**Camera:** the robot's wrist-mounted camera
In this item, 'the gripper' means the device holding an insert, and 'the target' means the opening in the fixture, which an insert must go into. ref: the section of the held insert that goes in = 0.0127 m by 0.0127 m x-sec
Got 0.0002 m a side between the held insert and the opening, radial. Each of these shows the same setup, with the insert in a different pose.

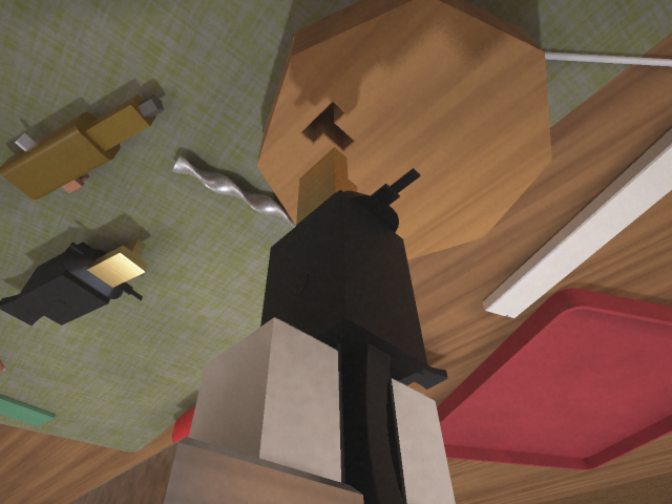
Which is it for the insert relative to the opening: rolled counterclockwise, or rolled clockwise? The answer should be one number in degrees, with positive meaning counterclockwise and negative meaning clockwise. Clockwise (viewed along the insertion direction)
0
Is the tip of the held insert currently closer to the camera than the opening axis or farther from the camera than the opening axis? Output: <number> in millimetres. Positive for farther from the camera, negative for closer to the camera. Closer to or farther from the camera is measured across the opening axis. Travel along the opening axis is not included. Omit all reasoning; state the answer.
0.0
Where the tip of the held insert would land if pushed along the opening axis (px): [333, 132]
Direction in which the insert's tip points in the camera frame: [-0.02, -0.71, 0.71]
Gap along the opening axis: 22.5 mm

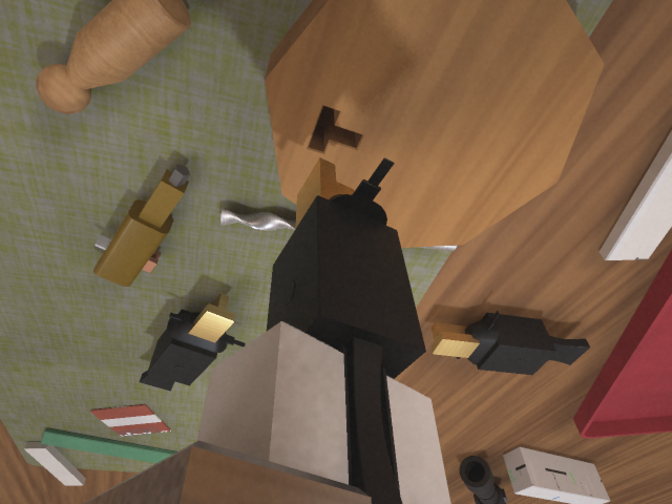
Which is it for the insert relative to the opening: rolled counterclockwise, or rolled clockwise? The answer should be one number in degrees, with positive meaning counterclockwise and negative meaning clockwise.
-9
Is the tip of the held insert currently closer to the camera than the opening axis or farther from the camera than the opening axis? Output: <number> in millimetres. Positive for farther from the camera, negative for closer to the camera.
5.9
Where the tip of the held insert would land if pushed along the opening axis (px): [328, 154]
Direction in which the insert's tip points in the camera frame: [-0.04, -0.67, 0.74]
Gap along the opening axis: 15.6 mm

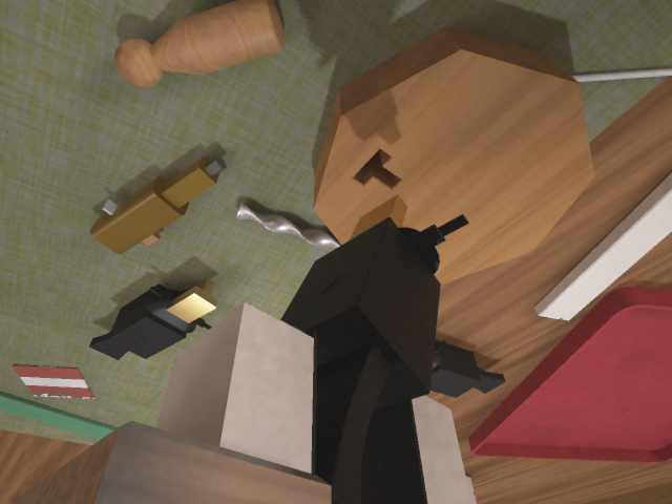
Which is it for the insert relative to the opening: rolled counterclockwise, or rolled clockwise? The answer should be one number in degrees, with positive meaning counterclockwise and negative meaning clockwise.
-11
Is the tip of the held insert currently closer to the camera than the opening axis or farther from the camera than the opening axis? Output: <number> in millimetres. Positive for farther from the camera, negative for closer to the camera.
-2.1
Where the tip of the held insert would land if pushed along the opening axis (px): [383, 168]
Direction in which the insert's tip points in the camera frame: [0.26, -0.50, 0.82]
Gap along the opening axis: 26.1 mm

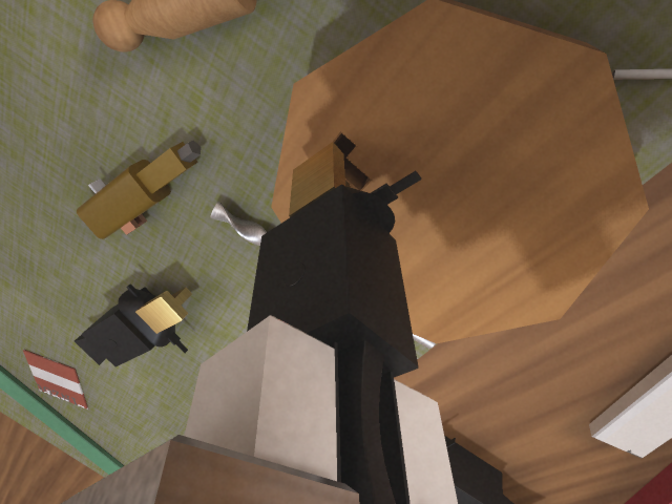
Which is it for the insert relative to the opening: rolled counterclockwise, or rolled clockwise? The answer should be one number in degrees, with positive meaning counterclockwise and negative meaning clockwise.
-17
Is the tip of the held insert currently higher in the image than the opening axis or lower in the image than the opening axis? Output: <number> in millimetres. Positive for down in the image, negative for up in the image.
-0.3
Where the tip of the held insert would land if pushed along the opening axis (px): [332, 166]
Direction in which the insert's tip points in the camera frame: [-0.02, -0.71, 0.71]
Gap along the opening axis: 3.7 mm

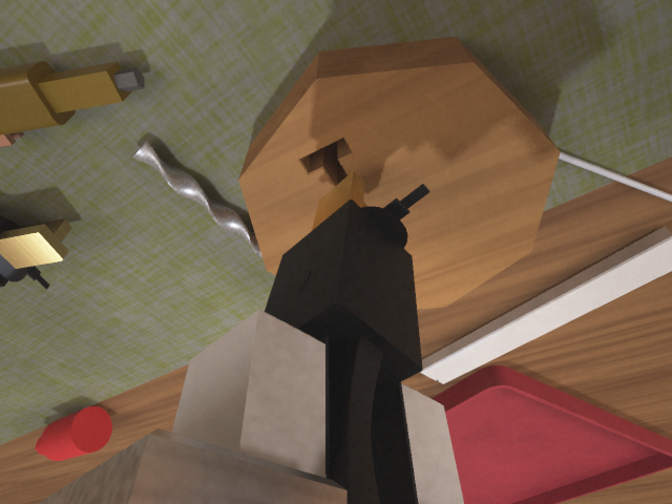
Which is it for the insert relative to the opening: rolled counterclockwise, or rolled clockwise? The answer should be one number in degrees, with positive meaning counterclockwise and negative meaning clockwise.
17
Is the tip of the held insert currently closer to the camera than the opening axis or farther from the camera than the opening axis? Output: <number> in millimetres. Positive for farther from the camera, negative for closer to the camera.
6.0
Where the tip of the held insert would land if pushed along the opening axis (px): [352, 187]
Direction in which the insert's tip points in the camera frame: [0.09, -0.59, 0.81]
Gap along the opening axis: 6.3 mm

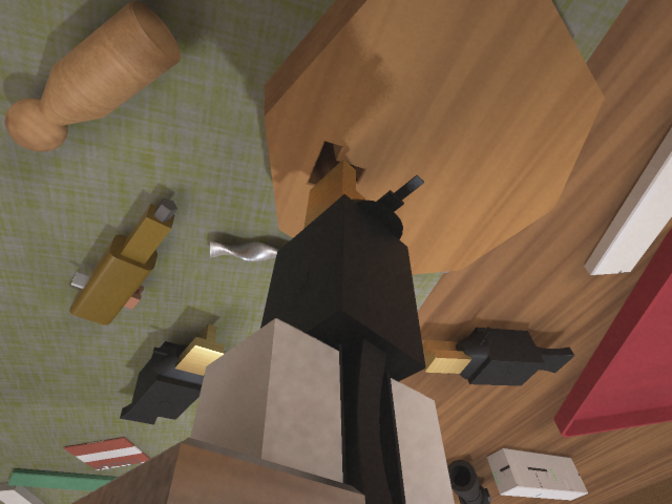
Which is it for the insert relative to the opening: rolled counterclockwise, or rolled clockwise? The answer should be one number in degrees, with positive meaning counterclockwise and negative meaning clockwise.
-22
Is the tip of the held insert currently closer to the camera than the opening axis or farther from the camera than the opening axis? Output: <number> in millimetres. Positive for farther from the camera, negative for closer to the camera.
2.5
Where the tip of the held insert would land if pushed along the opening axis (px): [341, 177]
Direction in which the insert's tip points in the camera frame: [0.04, -0.65, 0.76]
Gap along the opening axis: 5.3 mm

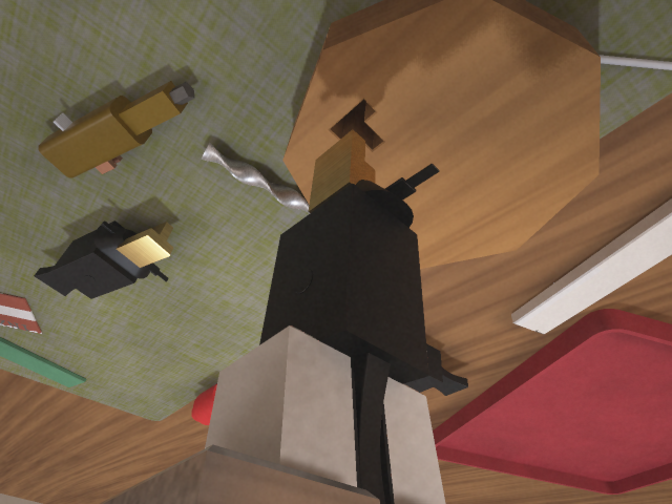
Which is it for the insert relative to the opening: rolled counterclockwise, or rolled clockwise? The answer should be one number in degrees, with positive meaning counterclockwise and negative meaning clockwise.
0
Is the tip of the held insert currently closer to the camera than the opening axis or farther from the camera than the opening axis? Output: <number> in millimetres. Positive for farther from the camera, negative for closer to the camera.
-3.2
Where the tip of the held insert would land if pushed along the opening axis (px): [356, 120]
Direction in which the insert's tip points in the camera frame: [0.06, -0.77, 0.63]
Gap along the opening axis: 18.9 mm

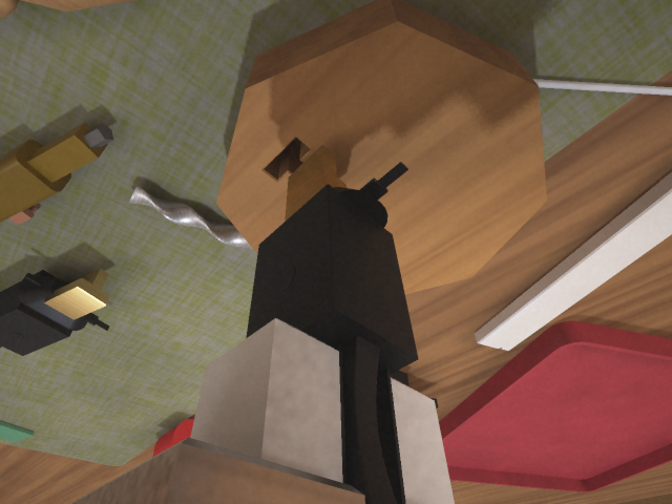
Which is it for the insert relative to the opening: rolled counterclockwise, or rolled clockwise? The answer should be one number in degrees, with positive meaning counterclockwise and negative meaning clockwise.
0
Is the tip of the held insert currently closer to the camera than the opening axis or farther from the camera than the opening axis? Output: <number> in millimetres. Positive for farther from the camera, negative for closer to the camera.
-1.1
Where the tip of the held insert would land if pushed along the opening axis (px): [323, 168]
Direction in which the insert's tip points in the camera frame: [-0.04, -0.69, 0.72]
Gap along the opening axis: 2.9 mm
